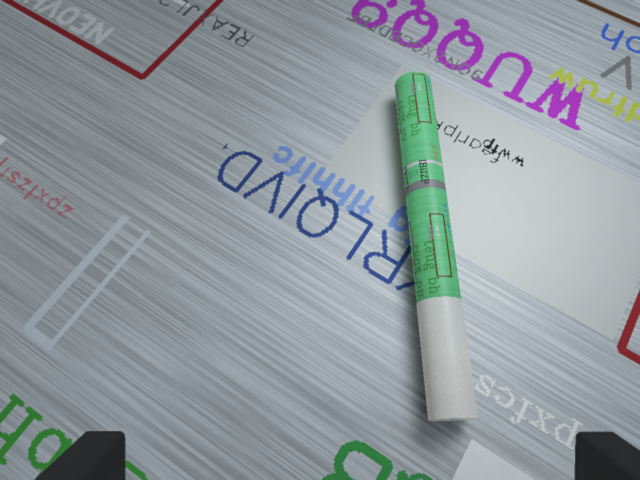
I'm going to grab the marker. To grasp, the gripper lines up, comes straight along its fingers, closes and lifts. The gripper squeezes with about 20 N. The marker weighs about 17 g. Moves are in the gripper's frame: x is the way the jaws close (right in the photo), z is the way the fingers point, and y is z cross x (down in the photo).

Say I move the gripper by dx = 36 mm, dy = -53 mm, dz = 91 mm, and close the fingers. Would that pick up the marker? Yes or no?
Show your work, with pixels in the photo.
Open fingertips: (308, 213) and (546, 215)
Their height above the table: 11 mm
Way in: clear.
The fingers overlap it by 8 mm from their tips.
Width at the pads: 15 mm
Once gripped, the pads press on it about 5° from head-on.
Weight: about 17 g
Center of mass: (430, 228)
The pads can hold that.
Answer: Yes
